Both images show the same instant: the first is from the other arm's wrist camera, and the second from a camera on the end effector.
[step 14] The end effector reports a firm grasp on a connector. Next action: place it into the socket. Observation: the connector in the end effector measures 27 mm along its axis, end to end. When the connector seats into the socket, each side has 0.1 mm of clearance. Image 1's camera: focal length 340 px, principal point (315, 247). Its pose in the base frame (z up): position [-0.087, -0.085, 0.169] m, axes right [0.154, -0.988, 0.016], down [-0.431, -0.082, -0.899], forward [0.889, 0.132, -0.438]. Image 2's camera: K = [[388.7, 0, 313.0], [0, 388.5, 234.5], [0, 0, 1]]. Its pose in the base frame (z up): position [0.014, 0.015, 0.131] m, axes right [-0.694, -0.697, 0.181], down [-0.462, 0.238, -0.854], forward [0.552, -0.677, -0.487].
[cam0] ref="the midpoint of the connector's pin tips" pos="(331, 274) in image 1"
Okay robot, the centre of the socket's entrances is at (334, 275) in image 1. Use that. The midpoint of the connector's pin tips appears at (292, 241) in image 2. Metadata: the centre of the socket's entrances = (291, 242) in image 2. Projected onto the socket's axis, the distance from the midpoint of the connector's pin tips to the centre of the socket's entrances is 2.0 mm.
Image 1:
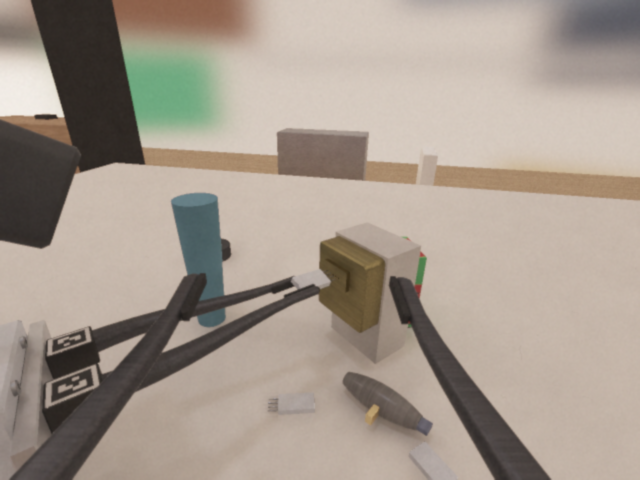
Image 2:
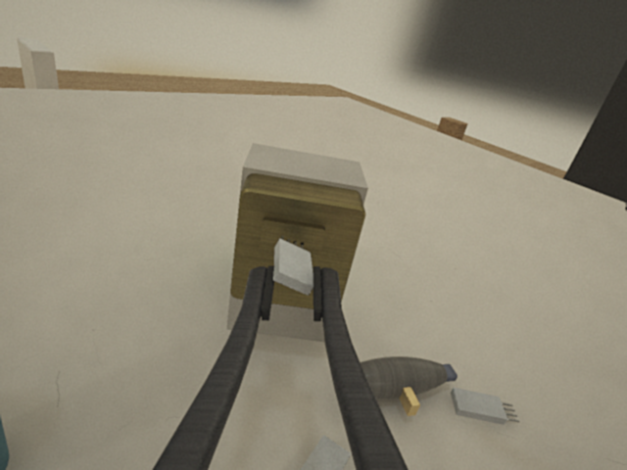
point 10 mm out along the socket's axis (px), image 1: (321, 280)
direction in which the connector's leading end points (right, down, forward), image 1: [0.77, -0.19, 0.61]
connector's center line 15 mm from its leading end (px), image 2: (293, 263)
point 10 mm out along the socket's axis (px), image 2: (290, 258)
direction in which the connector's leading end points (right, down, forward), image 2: [-0.07, -0.43, 0.90]
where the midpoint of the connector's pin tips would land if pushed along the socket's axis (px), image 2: (292, 238)
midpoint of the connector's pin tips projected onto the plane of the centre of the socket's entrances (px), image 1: (334, 273)

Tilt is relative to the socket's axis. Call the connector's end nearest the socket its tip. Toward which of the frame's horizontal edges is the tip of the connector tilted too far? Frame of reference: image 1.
Toward the bottom edge

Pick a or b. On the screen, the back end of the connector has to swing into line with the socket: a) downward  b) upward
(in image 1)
a

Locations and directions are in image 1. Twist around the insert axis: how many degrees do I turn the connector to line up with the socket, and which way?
19°, counterclockwise

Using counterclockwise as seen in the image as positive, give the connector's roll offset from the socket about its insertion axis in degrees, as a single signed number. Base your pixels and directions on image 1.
-19

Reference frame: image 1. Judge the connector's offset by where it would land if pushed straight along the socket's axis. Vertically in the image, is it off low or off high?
High

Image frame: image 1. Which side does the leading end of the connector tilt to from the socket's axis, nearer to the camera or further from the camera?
further

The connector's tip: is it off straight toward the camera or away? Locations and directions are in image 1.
Away, by 5°.

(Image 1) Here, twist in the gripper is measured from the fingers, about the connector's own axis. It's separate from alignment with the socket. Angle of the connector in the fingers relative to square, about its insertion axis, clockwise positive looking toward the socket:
+28°

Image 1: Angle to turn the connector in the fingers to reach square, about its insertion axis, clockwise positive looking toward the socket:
-28°

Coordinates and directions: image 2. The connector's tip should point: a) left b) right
b

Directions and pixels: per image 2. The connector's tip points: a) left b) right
a

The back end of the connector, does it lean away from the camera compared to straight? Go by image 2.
No

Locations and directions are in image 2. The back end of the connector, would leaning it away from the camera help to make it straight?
Yes
